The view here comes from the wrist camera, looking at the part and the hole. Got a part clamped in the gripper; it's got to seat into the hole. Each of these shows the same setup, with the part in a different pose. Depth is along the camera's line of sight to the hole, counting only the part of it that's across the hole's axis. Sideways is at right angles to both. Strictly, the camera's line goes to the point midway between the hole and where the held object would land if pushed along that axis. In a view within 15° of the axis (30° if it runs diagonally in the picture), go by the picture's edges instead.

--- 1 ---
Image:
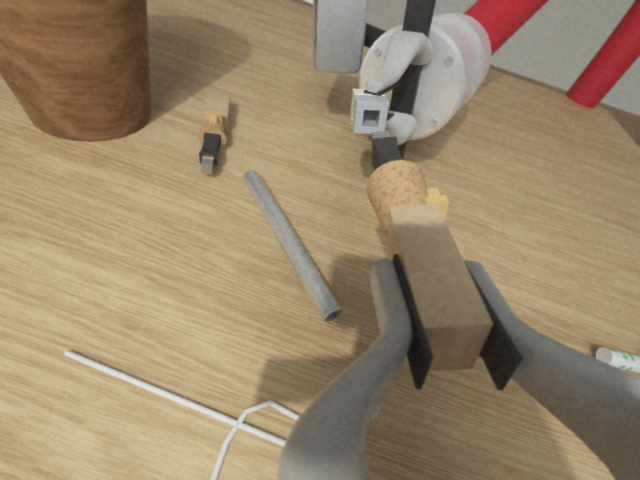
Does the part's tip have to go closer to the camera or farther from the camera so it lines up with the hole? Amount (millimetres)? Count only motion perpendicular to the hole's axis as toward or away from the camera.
farther, 0.2 mm

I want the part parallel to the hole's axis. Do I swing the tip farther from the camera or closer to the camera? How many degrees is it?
farther, 4.1°

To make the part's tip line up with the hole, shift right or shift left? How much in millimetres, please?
left, 0.3 mm
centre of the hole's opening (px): (371, 118)
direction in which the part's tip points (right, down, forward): [-0.02, -0.68, 0.74]
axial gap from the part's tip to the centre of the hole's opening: 25.5 mm

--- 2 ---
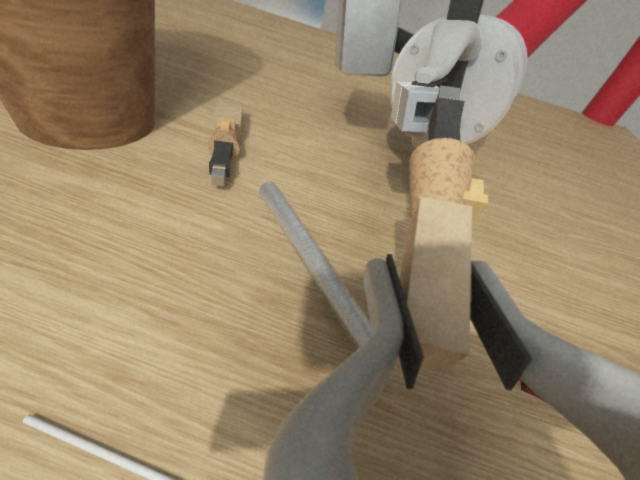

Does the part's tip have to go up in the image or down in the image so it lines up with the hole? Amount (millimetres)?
down, 7.2 mm

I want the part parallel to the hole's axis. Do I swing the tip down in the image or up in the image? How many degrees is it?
down, 23.4°

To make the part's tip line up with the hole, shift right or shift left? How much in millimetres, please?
left, 4.9 mm
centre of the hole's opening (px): (424, 112)
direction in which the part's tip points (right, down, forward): [0.25, -0.82, 0.51]
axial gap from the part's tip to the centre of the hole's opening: 6.0 mm

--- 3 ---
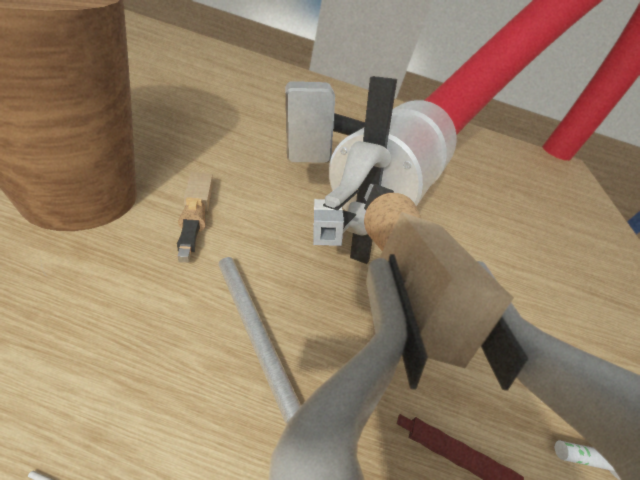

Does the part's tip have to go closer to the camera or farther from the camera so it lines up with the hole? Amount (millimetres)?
farther, 21.9 mm

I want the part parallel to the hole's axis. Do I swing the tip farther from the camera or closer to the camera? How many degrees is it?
closer, 10.6°

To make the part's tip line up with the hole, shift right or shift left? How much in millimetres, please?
left, 23.9 mm
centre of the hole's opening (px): (328, 233)
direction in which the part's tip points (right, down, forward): [-0.02, -0.40, 0.92]
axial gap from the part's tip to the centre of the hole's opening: 7.3 mm

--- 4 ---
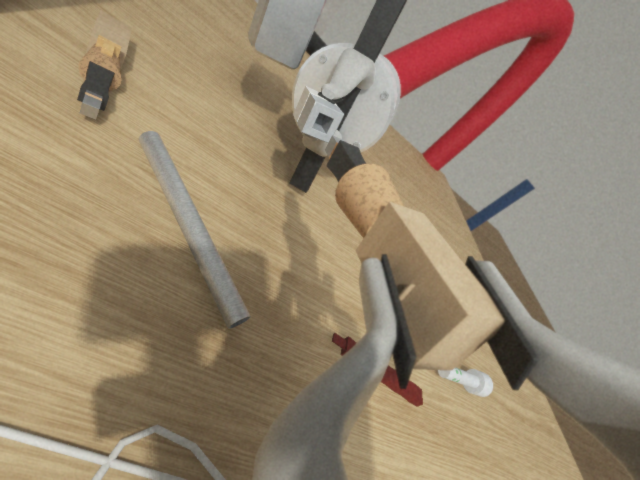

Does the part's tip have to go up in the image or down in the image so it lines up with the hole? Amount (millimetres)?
up, 0.4 mm

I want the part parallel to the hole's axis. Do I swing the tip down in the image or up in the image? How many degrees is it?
0.0°

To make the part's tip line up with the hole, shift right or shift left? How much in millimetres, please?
right, 0.3 mm
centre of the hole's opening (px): (323, 123)
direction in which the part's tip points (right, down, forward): [-0.23, -0.64, 0.73]
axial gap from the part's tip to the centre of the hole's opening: 21.6 mm
